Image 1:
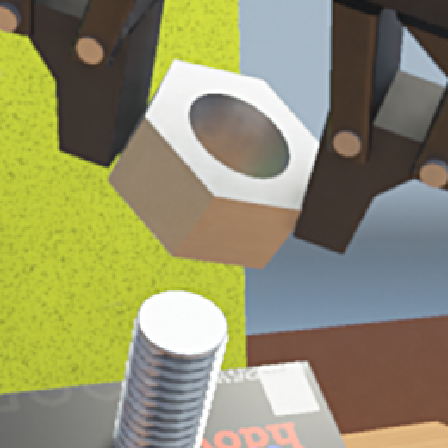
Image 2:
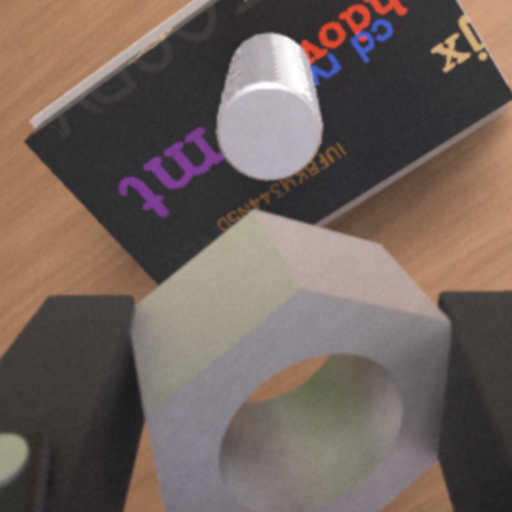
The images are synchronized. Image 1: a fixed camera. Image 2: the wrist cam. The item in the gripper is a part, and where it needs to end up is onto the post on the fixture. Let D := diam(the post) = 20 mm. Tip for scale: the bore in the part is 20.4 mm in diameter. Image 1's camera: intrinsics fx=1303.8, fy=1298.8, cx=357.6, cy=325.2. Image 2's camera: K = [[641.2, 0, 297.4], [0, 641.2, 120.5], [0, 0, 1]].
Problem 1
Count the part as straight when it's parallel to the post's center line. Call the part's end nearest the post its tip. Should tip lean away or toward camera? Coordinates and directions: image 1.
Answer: toward
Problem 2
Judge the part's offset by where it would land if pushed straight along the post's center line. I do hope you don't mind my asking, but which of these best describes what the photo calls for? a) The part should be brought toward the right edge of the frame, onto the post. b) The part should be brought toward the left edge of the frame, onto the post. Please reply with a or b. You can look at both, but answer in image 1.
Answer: a
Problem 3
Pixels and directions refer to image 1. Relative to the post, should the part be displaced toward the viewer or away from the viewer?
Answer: Away from the viewer
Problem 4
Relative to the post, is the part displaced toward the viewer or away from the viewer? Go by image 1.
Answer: Toward the viewer
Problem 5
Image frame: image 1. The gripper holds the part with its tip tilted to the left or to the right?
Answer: The tip is tilted to the left.
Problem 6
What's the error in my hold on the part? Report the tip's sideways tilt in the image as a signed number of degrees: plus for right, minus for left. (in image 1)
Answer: -17°
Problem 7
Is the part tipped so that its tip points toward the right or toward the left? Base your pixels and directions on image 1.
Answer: Its tip points toward the left.
